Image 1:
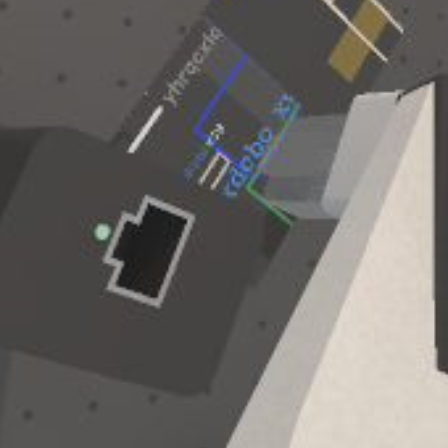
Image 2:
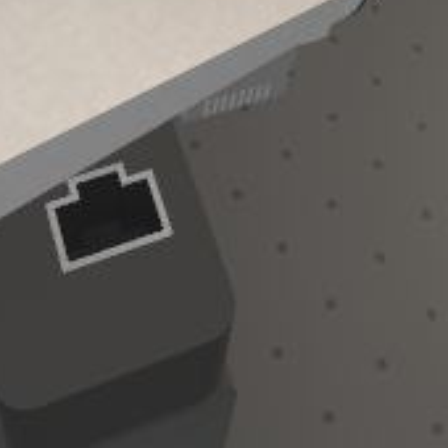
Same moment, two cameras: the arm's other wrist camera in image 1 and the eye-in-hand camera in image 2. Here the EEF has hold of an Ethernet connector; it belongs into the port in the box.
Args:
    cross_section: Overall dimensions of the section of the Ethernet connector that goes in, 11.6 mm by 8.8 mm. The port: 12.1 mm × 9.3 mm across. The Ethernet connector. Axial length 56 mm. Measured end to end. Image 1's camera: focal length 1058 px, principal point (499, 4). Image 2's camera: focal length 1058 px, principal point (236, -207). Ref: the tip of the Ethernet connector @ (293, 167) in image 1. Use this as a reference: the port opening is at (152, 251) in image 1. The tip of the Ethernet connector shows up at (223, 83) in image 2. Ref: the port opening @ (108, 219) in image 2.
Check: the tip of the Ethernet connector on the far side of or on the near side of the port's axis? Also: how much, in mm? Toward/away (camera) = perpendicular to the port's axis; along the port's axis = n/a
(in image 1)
far side, 4 mm

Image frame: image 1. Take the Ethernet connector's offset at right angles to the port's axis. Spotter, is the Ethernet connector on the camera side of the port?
No
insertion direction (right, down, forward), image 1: [-0.73, 0.09, 0.68]
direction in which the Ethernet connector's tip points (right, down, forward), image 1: [-0.75, 0.11, 0.65]
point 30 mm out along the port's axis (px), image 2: (104, 99)
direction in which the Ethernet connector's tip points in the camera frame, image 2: [-0.12, 0.69, 0.71]
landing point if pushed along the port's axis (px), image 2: (211, 187)
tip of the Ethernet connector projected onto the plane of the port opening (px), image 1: (189, 164)

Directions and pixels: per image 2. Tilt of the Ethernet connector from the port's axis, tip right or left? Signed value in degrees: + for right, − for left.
-3
